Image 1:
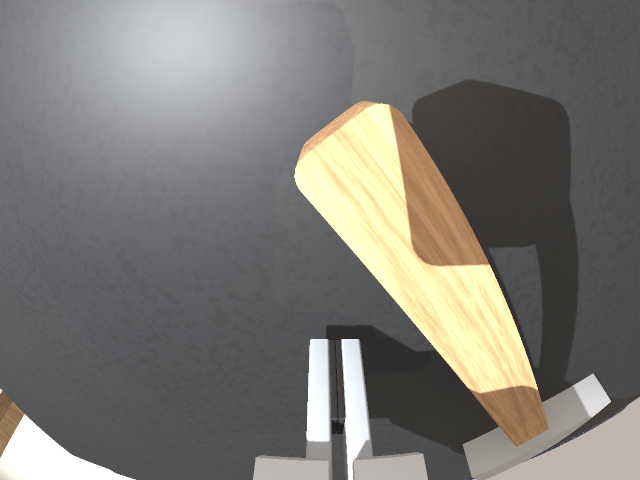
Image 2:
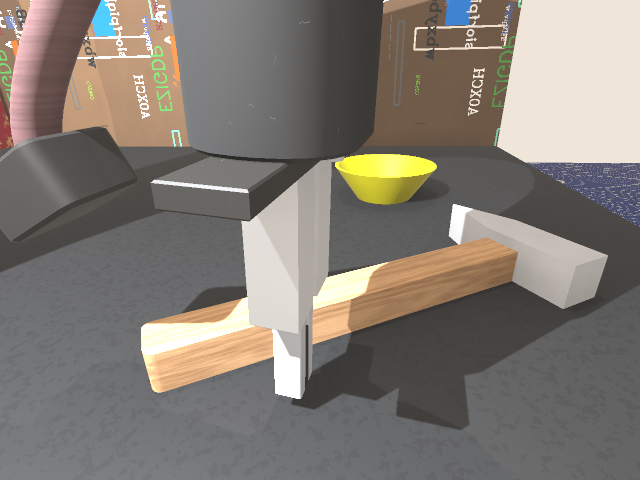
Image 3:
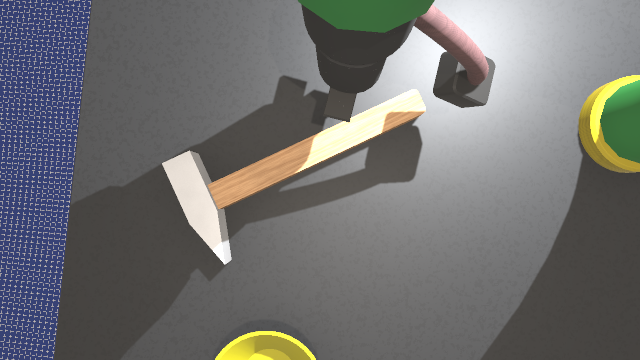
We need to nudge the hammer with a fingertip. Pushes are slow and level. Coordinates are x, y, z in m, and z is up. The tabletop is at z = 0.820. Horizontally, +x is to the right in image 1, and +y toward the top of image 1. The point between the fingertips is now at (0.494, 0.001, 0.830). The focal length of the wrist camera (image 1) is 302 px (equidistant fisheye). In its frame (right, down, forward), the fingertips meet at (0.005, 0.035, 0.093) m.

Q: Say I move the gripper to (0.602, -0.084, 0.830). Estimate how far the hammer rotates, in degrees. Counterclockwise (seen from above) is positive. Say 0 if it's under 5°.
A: -15
